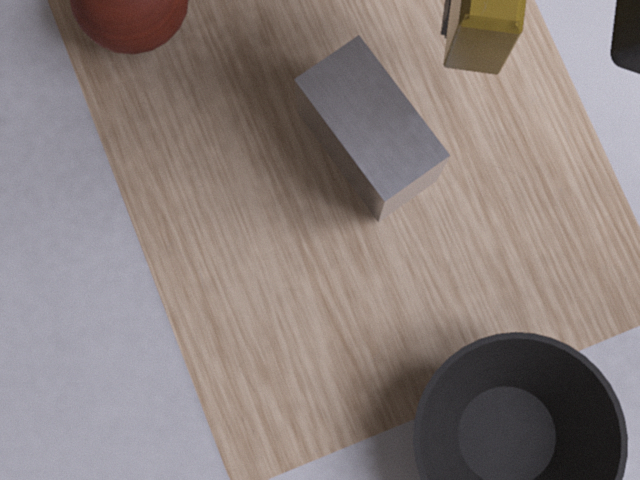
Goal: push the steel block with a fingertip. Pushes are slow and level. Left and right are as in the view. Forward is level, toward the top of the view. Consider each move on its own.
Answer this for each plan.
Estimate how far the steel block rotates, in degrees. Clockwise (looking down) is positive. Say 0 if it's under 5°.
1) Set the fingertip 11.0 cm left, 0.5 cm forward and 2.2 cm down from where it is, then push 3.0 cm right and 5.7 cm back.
-36
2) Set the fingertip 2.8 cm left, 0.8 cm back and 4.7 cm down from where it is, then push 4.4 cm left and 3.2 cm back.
-57
